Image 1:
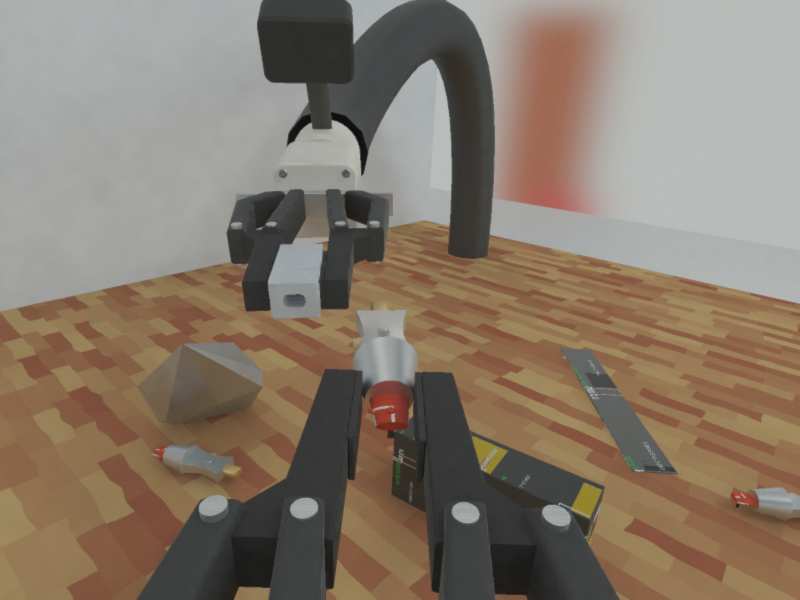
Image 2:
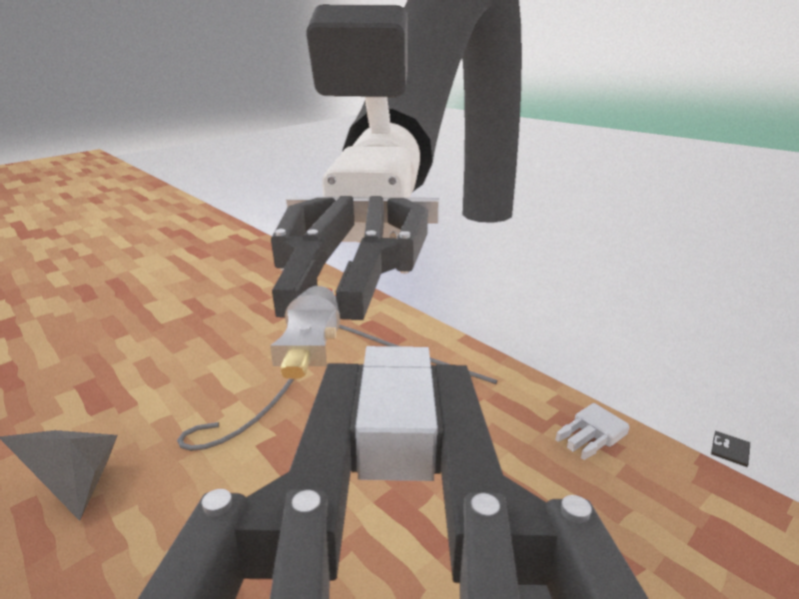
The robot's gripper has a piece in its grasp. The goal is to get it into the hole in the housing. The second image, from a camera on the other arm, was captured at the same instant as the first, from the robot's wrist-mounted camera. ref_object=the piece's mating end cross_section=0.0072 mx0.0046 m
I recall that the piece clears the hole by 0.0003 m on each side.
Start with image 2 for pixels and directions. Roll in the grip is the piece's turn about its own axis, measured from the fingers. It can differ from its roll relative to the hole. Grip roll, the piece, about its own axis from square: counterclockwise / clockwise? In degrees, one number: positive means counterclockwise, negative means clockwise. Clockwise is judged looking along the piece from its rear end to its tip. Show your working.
Across its tip, its midline runs from [281, 372] to [303, 372]
Square in the fingers, that would run from [281, 372] to [303, 372]
So it's rolled about 0°
Answer: 0

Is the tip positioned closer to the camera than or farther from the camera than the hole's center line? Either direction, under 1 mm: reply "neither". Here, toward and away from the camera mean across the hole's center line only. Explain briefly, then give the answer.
Image 2: tip at [292, 372], hole at [397, 368]
Image 1: tip at [379, 306], hole at [294, 300]
Let g be the gap along the axis, d the offset away from image 2's camera, and s the offset to the right in image 2
s ≈ -28.4 mm
In image 2 it looks -1.5 mm out along the axis: 0.52 g - 0.84 d - 0.17 s = -1.5
In image 1 it looks -4.5 mm out along the axis: 0.47 g + 0.79 d + 0.4 s = -4.5
Solving: g = 0.9 mm, d = 8.1 mm
Answer: Farther

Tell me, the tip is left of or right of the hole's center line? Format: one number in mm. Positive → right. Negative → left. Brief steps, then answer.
Tip at [292, 372], hole at [397, 368]
Gap along the axis ≈ 0.9 mm
Pushed straight in, it lands at [291, 374]
Its miss has a component of 102.2 px left
Scale that way ≈ 3.59 px/mm
Offset = 102.2 / 3.59 = 28.5 mm
Answer: -28.5

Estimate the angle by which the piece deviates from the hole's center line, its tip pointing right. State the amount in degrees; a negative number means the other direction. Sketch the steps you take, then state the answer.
Tip at [292, 372]
50 mm back along its center line: [318, 302]
If it were straight, that would be at [318, 302]
The difference has a component of 0.0 px left
At about 2.7 px/mm, that's 0.0 / 2.7 = 0.0 mm
Its rear end leans asin(0.0 / 50) = 0° that way
Answer: 0
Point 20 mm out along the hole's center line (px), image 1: [287, 330]
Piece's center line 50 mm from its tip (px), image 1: [389, 396]
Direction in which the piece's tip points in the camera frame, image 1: [-0.07, -0.48, 0.87]
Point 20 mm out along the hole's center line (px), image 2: [397, 335]
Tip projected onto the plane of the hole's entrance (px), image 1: [379, 304]
